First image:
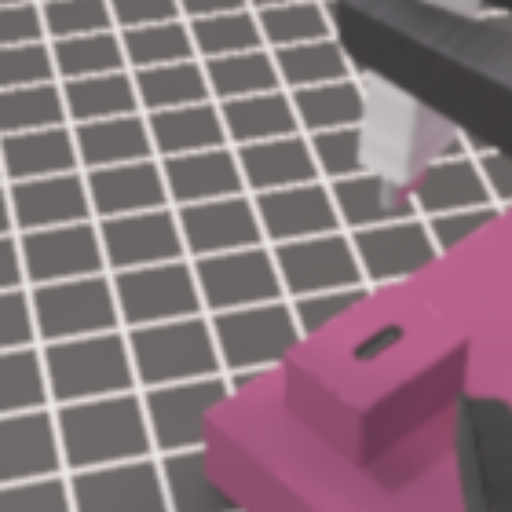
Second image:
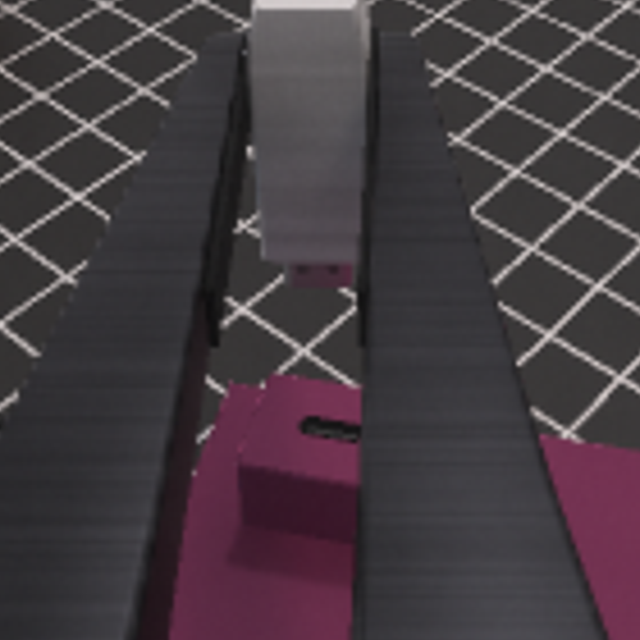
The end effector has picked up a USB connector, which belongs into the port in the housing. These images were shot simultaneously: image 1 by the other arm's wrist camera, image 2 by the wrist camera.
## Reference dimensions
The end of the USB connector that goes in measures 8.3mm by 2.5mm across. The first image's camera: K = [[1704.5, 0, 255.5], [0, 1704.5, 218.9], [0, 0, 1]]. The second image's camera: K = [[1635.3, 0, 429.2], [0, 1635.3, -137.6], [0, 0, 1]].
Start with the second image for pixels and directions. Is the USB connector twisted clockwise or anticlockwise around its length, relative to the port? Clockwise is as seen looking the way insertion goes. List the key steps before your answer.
Across its tip, its midline runs from [284, 280] to [354, 280]
Matched to the port, that would run from [286, 275] to [353, 286]
So it's rolled about 12° anticlockwise
Answer: Anticlockwise
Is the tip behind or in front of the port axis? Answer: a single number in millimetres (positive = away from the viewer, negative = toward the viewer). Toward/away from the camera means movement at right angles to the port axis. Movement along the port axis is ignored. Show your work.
The second image: tip at [319, 280], port at [332, 429]
The first image: tip at [402, 192], port at [378, 342]
Let g be the gap along the axis, d the offset away from the second image's camera, and s the offset to the right in the second image
s ≈ -0.7 mm
In the second image it looks 16.7 mm out along the axis: 0.65 g + 0.76 d = 16.7
In the first image it looks 2.1 mm across the axis (right is positive): -0.9 d + 0.44 s = 2.1
Solving: g = 28.8 mm, d = -2.7 mm
Answer: -2.7
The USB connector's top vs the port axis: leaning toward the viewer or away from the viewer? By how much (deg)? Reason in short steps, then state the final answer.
If it were straight, the USB connector would be seen about 45° from end-on
It's seen about 41° from end-on
Its top leans 45 - 41 = 4° toward the viewer, so its tip points away from the viewer
Answer: 4° toward
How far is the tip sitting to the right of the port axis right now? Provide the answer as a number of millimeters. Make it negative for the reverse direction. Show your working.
Tip at [319, 280], port at [332, 429]
Gap along the axis ≈ 28.8 mm
Pushed straight in, it lands at [327, 446]
Its miss has a component of 5.5 px to the left
Scale that way ≈ 7.84 px/mm
Offset = 5.5 / 7.84 = 0.7 mm
Answer: -0.7
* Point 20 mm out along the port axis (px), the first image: [383, 234]
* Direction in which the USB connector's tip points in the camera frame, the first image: [-0.04, 0.72, 0.69]
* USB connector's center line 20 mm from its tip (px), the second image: [313, 158]
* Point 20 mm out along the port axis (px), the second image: [327, 317]
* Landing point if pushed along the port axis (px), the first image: [393, 352]
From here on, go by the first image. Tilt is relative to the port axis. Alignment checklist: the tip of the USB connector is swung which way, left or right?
left
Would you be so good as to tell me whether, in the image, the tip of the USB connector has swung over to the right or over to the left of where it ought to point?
It has swung 4° over to the left.
